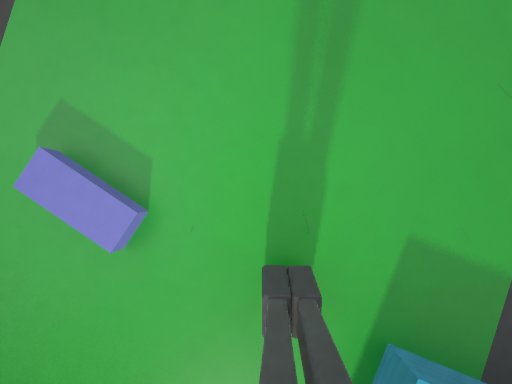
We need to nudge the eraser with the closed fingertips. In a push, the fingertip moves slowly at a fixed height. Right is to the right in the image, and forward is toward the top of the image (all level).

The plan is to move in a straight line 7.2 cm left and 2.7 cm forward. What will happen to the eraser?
It slides along with almost no turn.

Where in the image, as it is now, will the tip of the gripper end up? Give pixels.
[121, 220]
